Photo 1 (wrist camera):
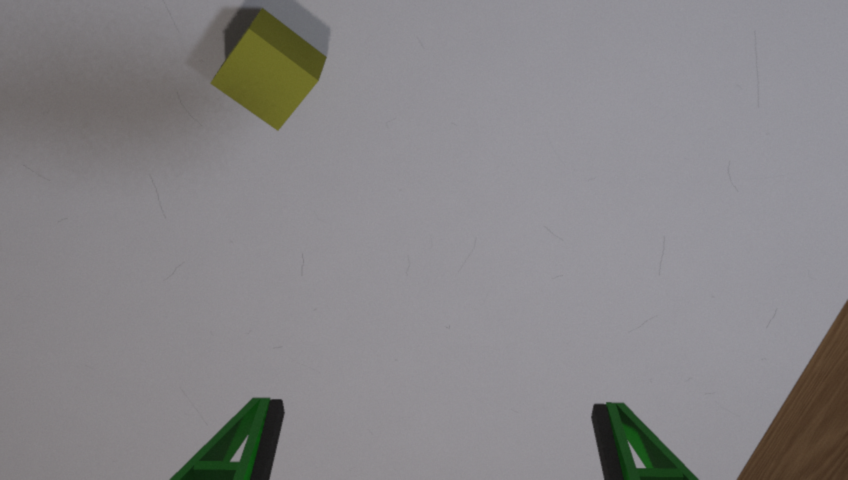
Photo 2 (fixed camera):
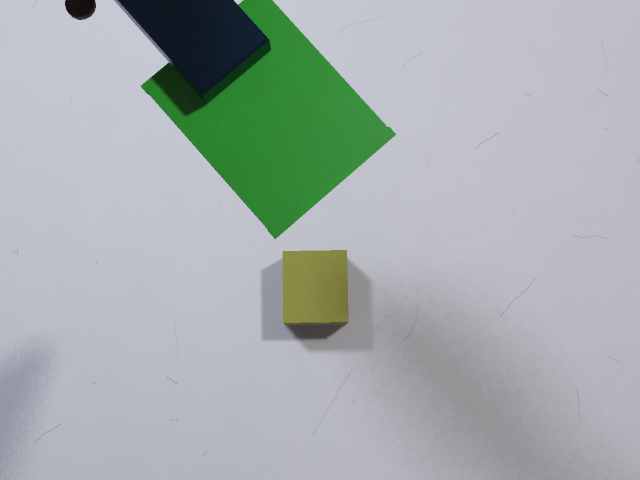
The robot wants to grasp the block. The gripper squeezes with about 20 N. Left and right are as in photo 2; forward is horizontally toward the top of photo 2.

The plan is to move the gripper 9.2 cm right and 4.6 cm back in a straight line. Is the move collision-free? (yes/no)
yes
